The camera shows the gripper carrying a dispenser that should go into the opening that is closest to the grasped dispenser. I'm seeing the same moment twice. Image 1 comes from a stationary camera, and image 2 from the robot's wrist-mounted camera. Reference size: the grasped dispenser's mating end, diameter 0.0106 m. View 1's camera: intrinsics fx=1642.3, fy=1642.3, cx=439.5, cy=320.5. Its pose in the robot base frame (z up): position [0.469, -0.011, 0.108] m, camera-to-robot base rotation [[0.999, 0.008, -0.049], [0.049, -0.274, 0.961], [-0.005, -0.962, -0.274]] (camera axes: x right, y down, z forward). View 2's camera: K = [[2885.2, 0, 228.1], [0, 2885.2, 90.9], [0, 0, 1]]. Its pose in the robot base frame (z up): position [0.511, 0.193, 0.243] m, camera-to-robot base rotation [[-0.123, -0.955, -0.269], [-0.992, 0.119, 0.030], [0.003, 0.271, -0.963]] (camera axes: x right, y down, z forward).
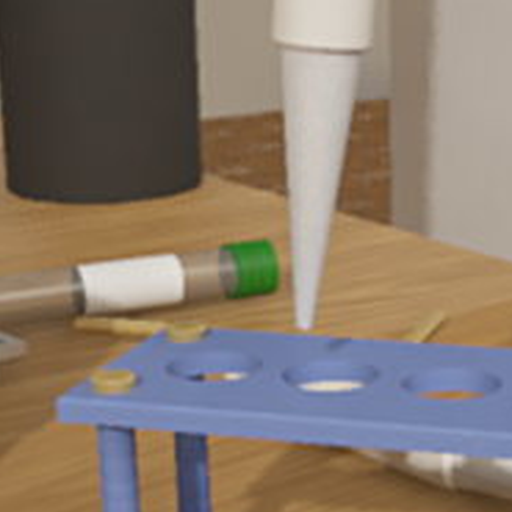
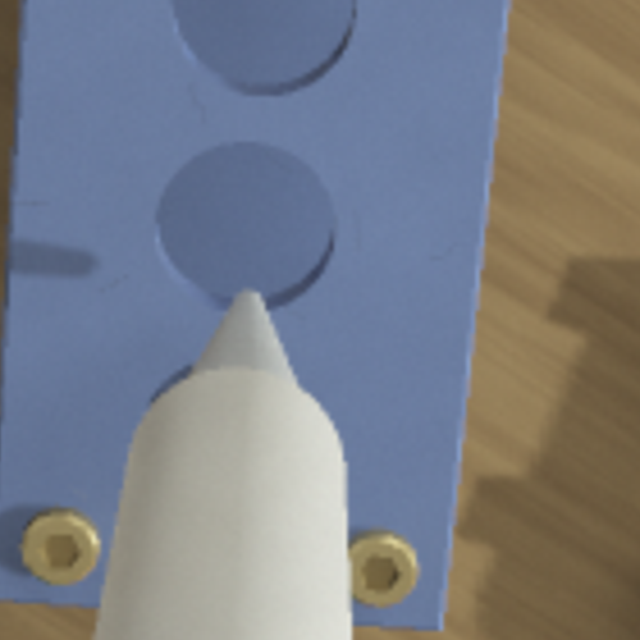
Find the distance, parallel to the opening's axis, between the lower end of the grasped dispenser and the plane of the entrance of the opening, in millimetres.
6.6 mm
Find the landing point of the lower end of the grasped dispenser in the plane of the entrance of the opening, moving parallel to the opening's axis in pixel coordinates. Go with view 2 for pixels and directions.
(247, 274)
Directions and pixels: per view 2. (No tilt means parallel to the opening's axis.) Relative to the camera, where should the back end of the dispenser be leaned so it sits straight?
Away from the camera
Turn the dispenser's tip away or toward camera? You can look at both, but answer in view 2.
toward
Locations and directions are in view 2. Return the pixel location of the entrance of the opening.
(245, 228)
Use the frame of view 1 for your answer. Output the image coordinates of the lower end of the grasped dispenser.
(304, 326)
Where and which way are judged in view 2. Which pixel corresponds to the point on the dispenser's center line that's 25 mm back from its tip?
(240, 407)
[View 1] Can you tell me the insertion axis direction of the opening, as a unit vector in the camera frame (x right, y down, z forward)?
[0.01, 0.96, 0.27]
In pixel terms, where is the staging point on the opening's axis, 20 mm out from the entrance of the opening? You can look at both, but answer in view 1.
(327, 229)
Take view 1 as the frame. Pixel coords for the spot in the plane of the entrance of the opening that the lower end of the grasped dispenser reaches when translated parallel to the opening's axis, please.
(305, 373)
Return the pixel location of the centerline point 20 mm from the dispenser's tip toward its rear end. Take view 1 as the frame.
(313, 179)
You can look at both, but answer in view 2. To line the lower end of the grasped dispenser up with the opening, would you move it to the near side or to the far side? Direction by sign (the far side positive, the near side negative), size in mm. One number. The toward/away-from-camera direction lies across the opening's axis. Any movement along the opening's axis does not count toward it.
-3.6
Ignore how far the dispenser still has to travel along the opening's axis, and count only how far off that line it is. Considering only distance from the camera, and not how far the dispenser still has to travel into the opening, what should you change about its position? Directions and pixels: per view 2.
Move it closer to the camera
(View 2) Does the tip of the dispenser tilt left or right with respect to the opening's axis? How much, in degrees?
2° right
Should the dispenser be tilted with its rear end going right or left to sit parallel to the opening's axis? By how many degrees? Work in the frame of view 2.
2° right
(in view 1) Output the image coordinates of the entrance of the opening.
(331, 374)
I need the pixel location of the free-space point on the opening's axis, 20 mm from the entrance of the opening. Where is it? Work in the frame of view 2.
(248, 322)
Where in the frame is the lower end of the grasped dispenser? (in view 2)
(248, 304)
